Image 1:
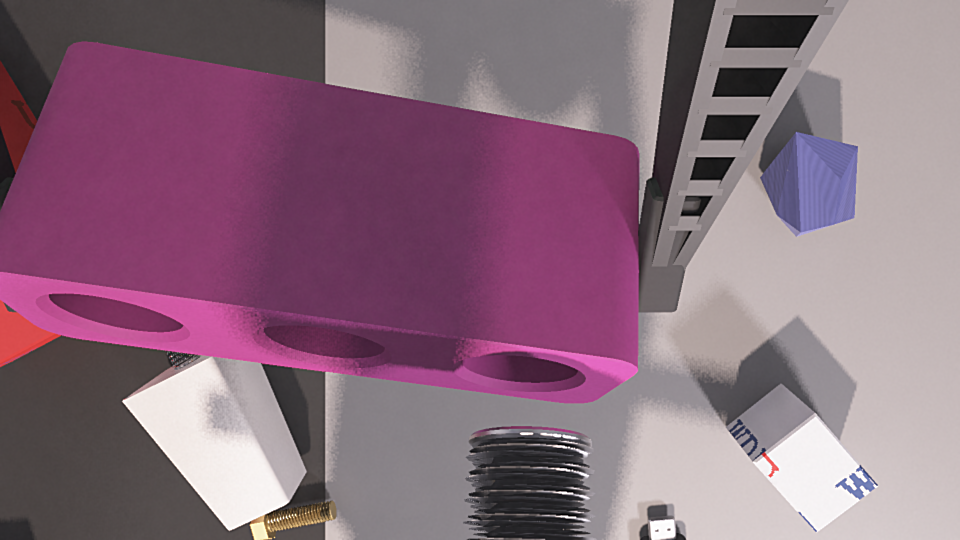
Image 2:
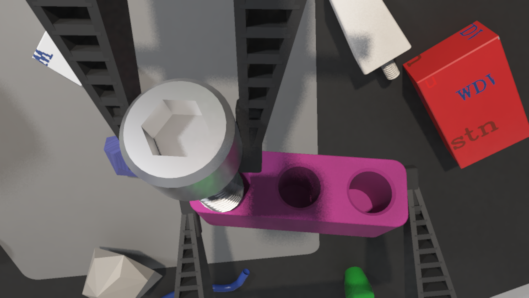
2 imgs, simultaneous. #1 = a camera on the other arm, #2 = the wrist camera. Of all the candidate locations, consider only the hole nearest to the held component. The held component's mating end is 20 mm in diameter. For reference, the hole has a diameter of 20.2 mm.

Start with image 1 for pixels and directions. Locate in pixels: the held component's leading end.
(529, 437)

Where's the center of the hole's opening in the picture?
(518, 375)

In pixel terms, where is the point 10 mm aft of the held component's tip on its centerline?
(529, 504)

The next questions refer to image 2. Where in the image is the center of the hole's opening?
(228, 181)

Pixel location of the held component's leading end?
(222, 190)

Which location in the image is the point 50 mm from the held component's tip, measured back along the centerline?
(195, 155)

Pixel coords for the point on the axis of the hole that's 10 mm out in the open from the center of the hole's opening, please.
(226, 175)

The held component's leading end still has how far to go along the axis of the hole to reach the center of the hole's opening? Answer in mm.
11.7 mm

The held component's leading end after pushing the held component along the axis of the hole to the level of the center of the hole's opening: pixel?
(224, 196)

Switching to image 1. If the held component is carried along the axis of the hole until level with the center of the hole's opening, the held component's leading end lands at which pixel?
(534, 365)

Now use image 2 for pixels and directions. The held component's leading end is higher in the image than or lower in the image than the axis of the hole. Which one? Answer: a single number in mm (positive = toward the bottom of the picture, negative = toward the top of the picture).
+7.3

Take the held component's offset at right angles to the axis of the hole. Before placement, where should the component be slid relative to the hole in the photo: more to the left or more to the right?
It should be slid more to the right.

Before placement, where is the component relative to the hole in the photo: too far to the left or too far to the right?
It's too far to the left.

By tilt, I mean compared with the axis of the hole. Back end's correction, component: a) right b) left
a

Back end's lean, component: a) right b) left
b

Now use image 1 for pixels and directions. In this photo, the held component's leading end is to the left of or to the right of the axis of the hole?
Right

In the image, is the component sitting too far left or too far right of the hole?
Right
